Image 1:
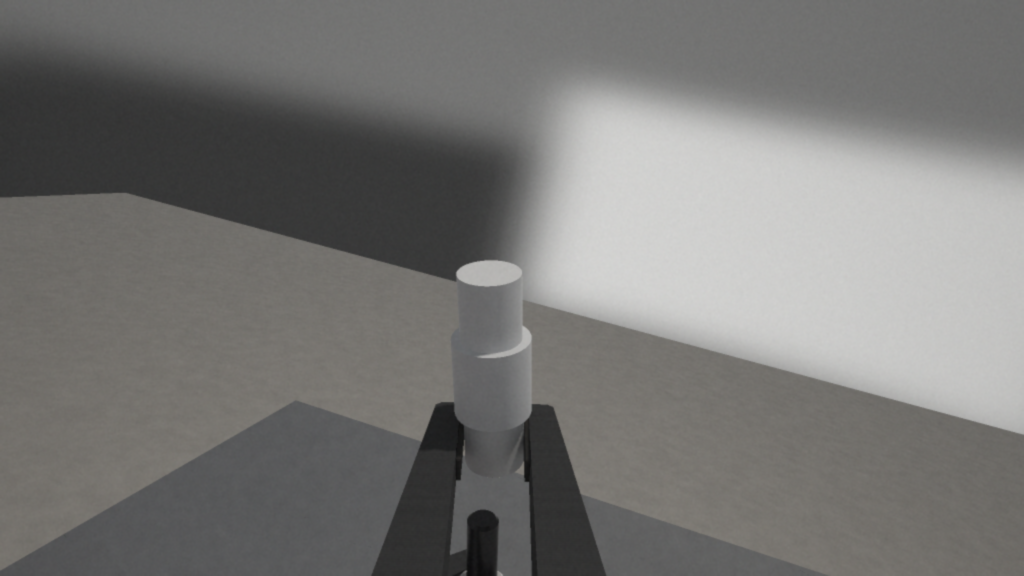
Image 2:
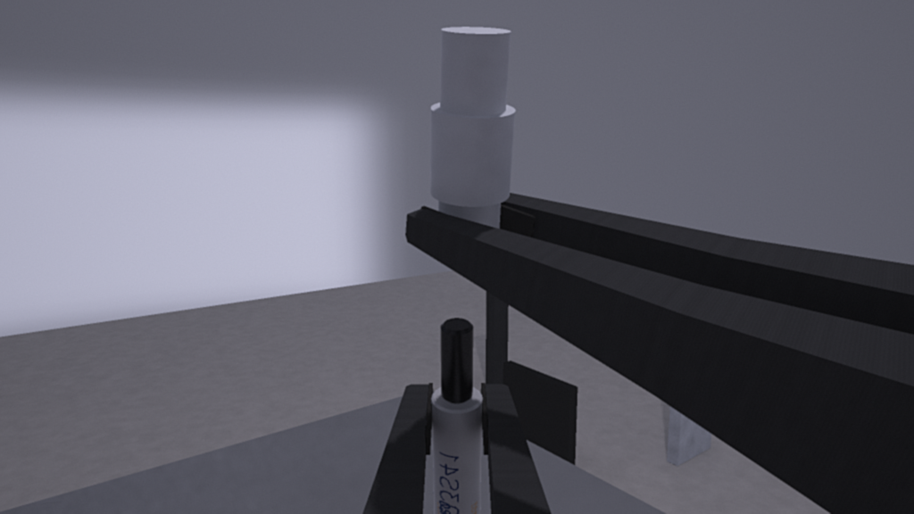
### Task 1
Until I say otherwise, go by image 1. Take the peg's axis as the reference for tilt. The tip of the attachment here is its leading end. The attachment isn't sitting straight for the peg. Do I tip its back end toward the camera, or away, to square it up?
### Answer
Away
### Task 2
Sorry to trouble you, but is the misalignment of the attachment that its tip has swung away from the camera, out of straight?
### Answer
Yes
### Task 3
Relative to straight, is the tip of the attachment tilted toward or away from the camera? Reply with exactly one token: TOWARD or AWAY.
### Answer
AWAY
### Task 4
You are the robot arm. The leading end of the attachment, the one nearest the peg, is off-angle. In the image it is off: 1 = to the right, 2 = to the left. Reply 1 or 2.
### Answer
1
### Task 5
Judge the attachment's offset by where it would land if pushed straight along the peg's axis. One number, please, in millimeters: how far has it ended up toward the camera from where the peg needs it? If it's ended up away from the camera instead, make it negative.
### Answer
+1 mm
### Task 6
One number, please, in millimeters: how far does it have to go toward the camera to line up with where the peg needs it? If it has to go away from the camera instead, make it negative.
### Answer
-1 mm
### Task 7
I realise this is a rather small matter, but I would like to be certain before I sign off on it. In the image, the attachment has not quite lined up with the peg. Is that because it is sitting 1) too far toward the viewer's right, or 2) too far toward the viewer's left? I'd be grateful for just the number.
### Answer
1
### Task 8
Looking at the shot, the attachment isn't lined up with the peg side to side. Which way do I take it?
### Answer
Left
